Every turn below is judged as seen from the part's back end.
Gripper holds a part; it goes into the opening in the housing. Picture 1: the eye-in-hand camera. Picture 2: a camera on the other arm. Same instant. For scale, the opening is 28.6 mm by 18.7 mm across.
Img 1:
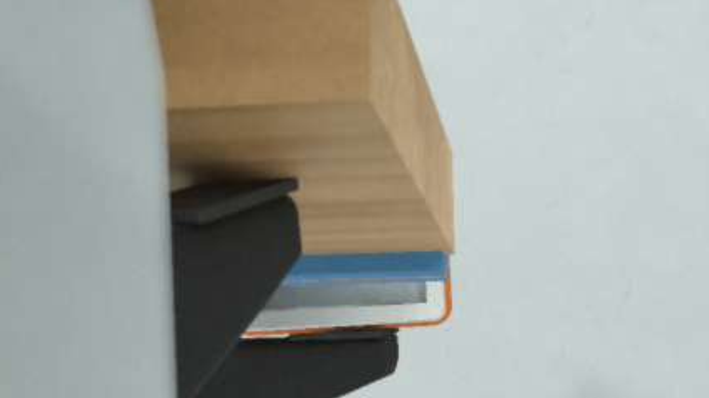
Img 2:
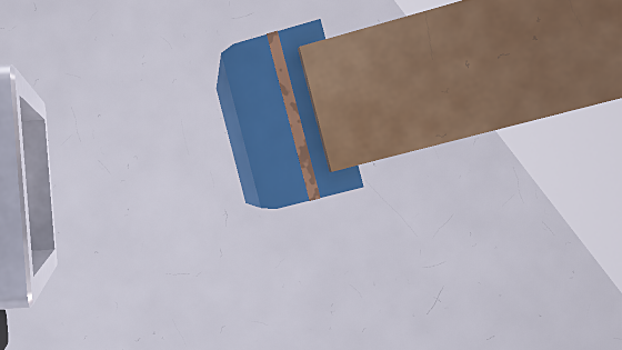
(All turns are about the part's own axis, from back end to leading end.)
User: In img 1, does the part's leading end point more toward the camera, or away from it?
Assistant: Away
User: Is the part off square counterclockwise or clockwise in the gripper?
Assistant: Clockwise
